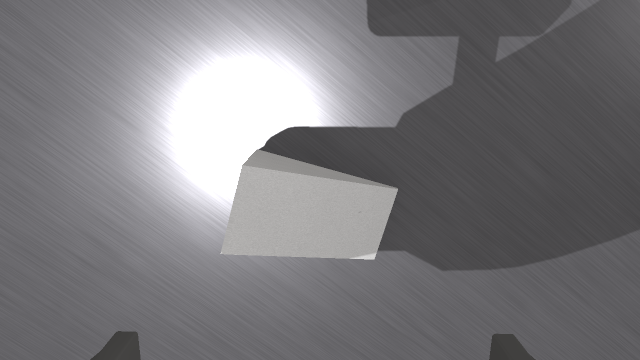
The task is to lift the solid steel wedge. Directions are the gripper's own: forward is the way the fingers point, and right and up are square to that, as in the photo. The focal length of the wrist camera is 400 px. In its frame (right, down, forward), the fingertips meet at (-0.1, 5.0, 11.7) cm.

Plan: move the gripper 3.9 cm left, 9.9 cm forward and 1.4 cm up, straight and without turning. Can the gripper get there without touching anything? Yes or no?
Yes

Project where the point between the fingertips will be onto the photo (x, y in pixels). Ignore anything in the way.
(242, 204)

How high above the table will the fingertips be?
3.0 cm

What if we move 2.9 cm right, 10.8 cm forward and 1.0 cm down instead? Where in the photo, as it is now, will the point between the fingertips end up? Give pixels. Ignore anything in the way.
(368, 242)
